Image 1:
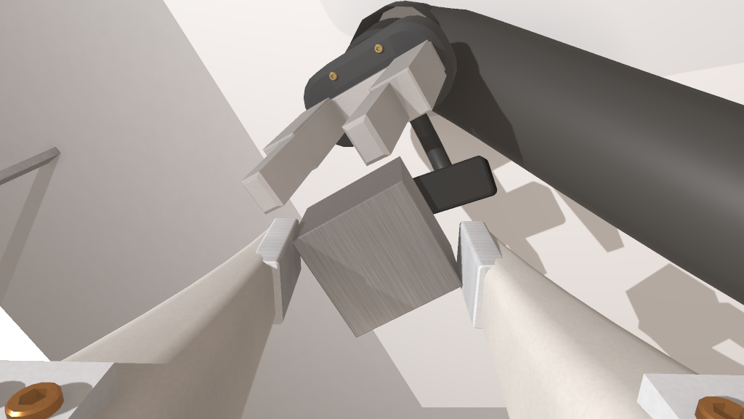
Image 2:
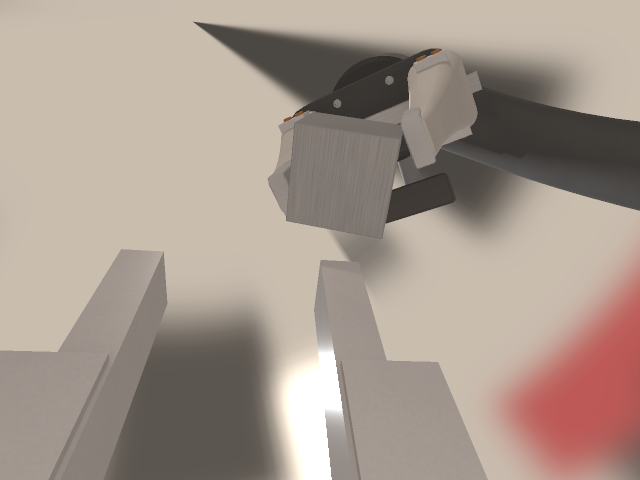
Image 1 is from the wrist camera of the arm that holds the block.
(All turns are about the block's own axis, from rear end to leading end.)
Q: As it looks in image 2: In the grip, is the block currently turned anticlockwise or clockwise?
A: clockwise

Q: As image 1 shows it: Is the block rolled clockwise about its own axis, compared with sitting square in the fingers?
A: no

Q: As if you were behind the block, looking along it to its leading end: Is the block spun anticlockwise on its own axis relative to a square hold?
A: yes
